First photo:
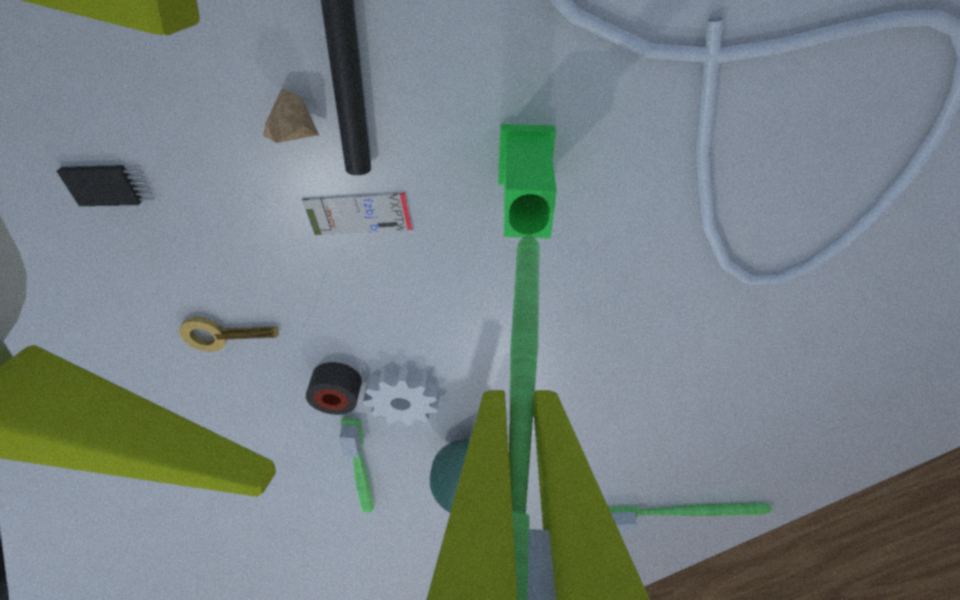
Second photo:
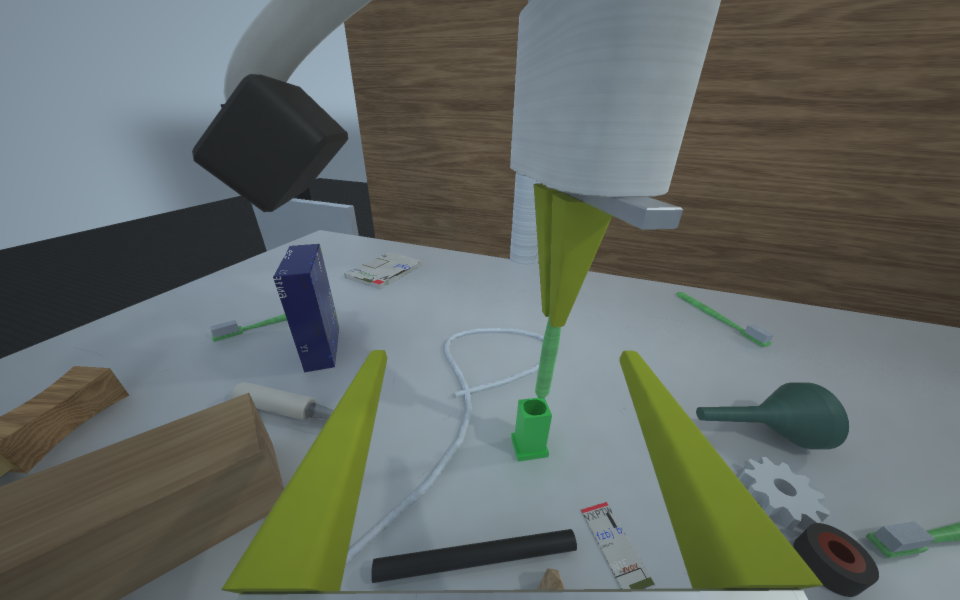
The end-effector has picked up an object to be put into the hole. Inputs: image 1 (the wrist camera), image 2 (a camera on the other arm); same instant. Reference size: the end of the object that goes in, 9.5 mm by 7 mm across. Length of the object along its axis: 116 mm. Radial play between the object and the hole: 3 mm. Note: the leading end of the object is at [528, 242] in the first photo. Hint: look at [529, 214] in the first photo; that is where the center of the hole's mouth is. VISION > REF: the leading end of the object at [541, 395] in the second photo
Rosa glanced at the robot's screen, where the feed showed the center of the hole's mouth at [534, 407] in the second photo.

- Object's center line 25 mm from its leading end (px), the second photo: [546, 367]
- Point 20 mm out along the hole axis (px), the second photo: [538, 384]
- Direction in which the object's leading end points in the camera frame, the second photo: [-0.02, 0.83, 0.55]
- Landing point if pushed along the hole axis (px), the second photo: [539, 407]
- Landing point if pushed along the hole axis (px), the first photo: [527, 223]
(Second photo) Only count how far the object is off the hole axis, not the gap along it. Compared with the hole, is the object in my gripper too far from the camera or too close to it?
It's too far from the camera.
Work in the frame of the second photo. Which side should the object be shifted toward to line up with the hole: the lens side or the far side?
the lens side
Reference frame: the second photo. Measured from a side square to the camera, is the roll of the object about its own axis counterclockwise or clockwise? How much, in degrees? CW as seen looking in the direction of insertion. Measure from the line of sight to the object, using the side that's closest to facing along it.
26° counterclockwise
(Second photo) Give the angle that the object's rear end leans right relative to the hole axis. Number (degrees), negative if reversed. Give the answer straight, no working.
+1
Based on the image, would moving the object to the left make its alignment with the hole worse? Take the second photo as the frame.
No
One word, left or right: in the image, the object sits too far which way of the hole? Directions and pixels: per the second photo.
right
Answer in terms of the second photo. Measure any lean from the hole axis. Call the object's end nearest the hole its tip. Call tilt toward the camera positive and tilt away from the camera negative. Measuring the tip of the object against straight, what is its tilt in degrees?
-3°
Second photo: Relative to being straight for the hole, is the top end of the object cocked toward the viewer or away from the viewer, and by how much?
Toward the viewer, 3°
